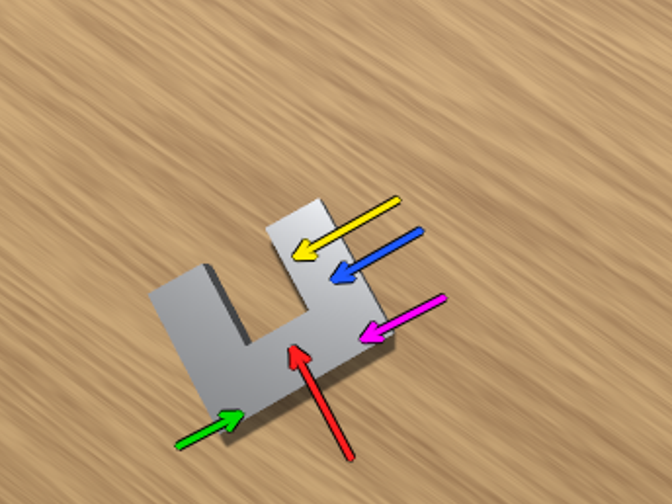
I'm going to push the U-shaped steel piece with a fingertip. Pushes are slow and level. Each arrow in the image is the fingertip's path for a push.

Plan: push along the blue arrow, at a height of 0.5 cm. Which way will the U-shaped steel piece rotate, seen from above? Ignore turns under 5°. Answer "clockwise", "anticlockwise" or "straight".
straight
